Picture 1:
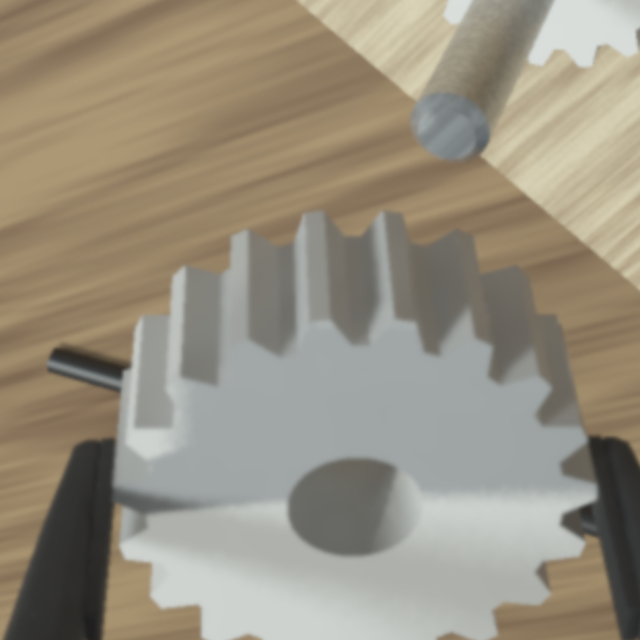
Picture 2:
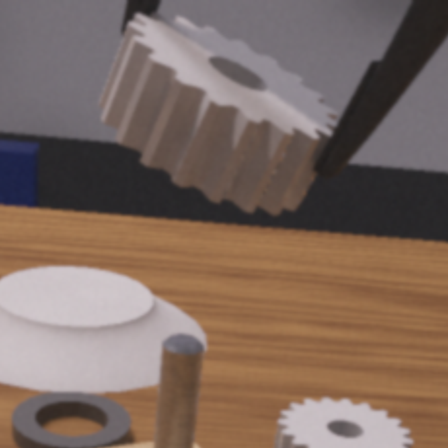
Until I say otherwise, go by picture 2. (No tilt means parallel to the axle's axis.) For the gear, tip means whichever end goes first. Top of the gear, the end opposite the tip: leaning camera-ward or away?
Camera-ward
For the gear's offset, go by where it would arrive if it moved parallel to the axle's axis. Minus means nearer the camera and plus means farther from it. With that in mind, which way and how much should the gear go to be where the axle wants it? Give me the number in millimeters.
+3.3 mm
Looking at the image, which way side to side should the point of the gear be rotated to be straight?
Right
